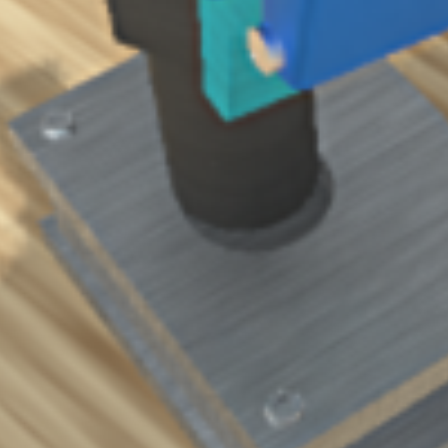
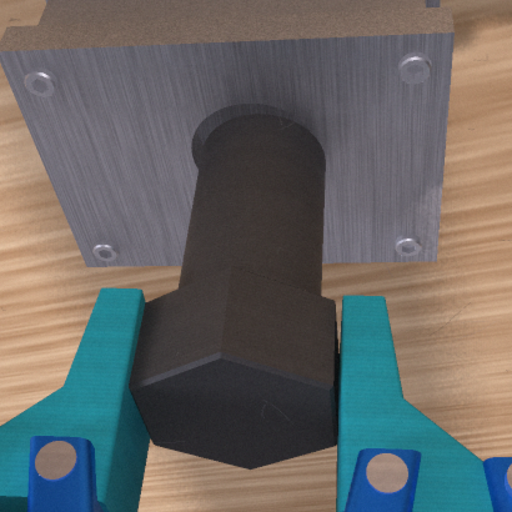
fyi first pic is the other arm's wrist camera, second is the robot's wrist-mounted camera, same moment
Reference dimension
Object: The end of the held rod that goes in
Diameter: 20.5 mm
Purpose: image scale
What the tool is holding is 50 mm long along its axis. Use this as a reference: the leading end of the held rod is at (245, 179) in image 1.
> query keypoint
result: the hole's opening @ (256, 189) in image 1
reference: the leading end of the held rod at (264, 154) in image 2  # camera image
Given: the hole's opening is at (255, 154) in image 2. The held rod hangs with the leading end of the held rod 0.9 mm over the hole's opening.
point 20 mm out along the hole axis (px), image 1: (245, 92)
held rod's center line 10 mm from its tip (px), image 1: (239, 132)
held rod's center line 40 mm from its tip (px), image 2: (243, 354)
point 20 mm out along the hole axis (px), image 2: (244, 243)
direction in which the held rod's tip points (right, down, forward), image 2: [0.05, -0.77, 0.63]
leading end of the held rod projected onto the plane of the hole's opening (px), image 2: (264, 151)
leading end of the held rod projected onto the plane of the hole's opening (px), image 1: (246, 183)
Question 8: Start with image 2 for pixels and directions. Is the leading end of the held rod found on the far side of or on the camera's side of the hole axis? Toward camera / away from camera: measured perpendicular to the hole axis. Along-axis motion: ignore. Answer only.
camera's side
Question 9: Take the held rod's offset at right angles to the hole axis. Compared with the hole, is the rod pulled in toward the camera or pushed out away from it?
Pulled in
